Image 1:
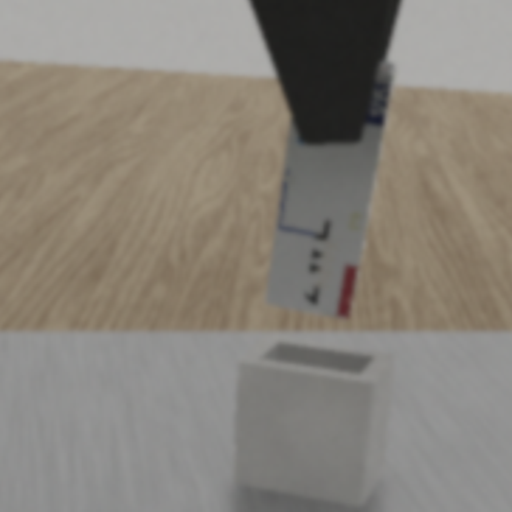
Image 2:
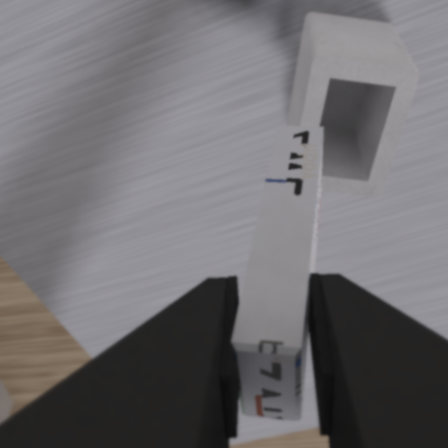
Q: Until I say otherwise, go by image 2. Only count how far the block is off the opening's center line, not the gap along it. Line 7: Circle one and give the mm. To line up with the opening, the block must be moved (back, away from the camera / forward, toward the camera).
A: Back, away from the camera, 4.4 mm

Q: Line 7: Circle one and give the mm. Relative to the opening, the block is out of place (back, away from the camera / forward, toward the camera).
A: Forward, toward the camera, 4.4 mm

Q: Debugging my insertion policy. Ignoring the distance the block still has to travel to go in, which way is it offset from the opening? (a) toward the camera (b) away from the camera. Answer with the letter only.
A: a

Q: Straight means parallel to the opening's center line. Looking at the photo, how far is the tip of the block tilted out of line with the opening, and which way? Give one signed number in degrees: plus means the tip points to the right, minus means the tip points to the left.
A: 8°

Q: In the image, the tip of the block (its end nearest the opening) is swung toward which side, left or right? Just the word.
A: right

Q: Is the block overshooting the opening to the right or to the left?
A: left

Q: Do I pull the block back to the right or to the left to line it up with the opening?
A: right

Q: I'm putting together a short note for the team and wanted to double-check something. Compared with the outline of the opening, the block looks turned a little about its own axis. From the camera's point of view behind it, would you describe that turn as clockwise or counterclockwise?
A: Counterclockwise

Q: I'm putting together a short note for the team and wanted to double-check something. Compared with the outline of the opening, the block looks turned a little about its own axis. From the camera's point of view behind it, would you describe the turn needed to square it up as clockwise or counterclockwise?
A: Clockwise

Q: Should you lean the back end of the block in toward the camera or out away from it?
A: toward

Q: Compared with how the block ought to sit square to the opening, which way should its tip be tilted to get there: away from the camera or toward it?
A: Away from the camera
